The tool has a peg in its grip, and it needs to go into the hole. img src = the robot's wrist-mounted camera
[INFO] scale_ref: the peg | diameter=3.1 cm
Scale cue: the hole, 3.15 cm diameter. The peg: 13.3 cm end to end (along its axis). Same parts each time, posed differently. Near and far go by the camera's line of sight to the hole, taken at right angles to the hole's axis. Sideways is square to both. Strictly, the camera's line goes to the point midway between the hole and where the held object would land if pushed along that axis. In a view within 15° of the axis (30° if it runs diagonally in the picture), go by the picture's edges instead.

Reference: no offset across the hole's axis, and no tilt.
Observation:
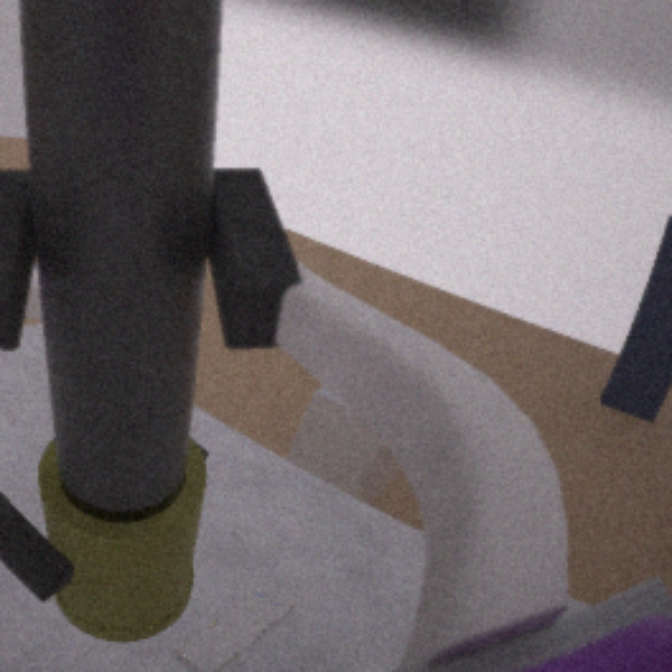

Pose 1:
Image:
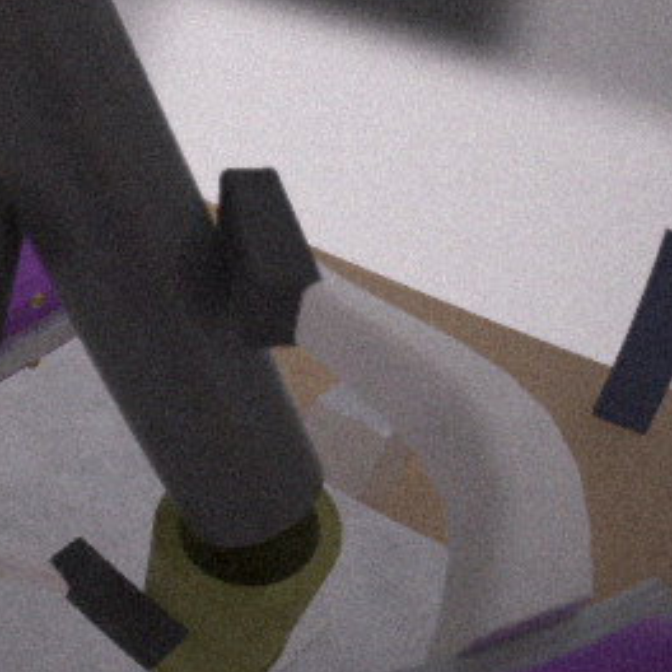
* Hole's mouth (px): [249, 525]
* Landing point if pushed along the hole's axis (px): [251, 515]

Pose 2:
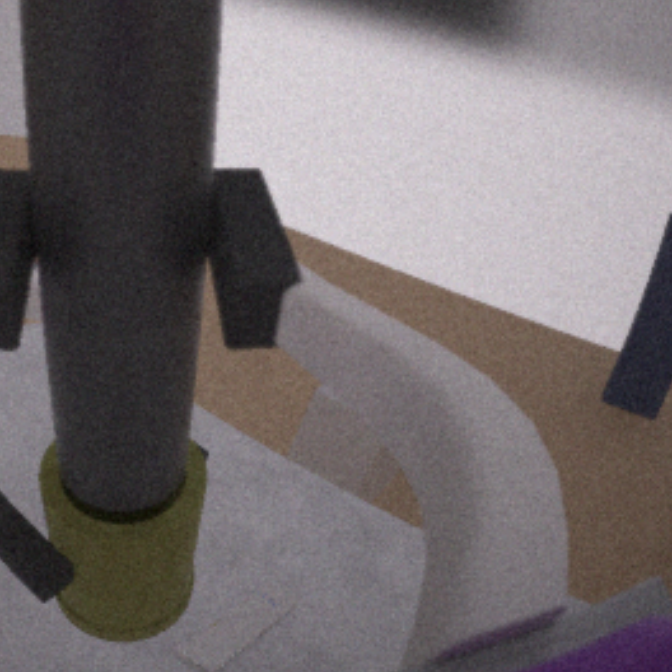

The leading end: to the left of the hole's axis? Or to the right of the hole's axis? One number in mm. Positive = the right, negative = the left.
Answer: -0.1
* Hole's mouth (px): [122, 472]
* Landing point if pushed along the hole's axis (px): [122, 472]

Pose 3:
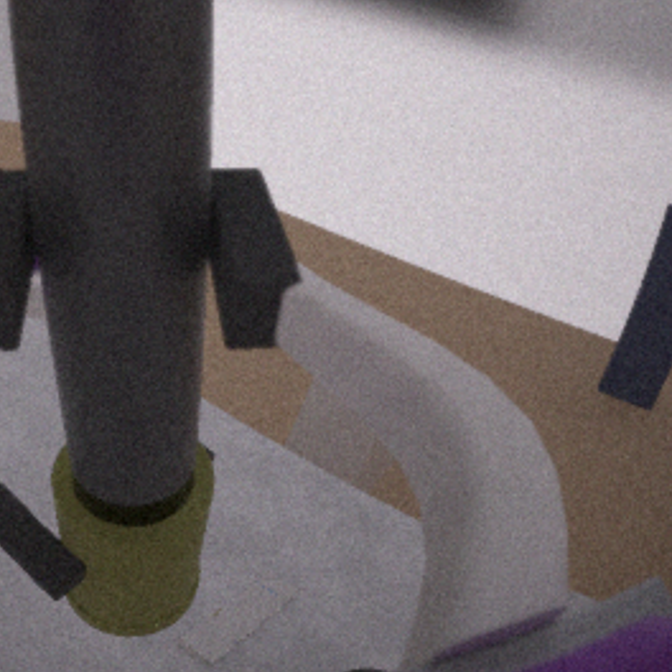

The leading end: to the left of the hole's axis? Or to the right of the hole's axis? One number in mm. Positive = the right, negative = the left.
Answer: -0.1
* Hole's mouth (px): [133, 475]
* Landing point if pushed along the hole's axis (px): [132, 475]

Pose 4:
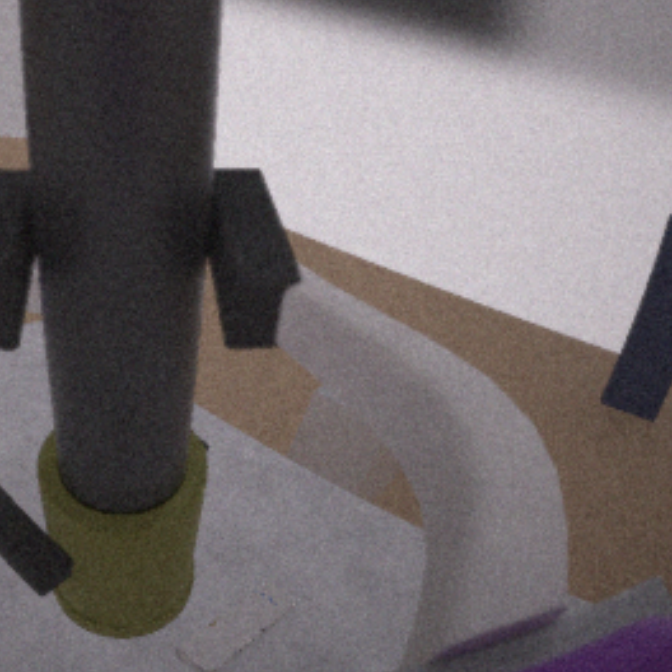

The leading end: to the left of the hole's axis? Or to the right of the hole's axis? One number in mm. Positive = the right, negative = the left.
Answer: 0.1
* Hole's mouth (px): [122, 463]
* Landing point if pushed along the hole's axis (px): [122, 463]

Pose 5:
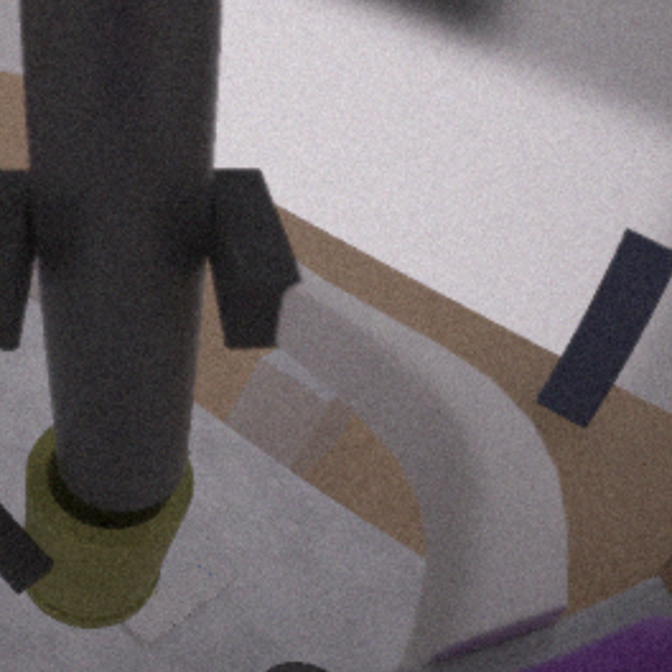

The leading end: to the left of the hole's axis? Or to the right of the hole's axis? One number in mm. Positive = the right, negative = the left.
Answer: 2.1
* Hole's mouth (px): [110, 474]
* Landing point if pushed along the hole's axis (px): [120, 470]

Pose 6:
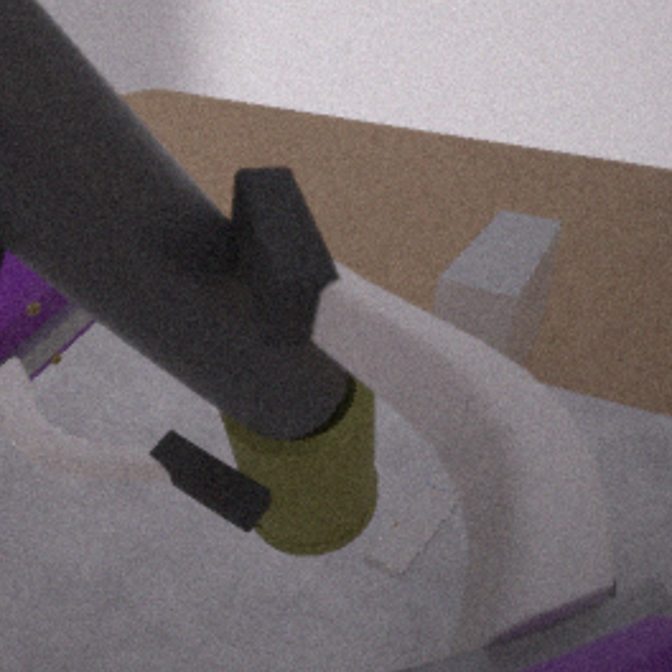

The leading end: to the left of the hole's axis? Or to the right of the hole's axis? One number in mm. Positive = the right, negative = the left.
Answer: -0.8
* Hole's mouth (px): [296, 390]
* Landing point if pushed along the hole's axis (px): [295, 400]

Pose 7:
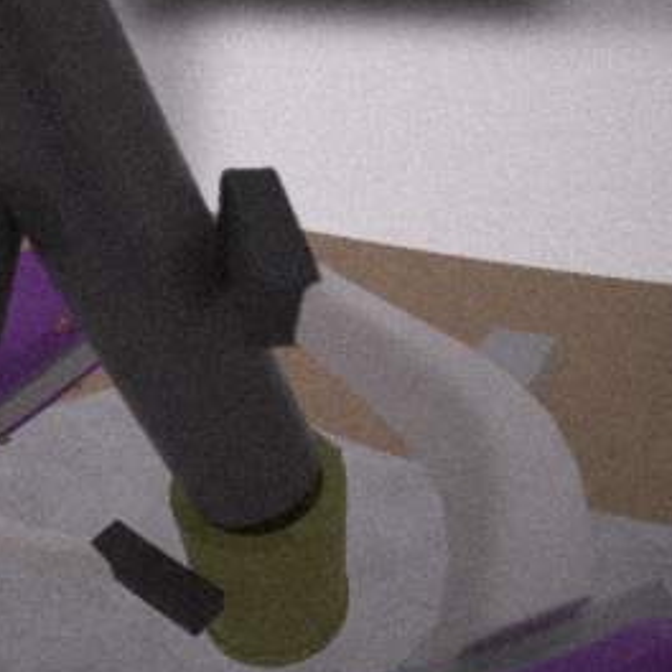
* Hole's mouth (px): [257, 481]
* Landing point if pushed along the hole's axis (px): [258, 491]
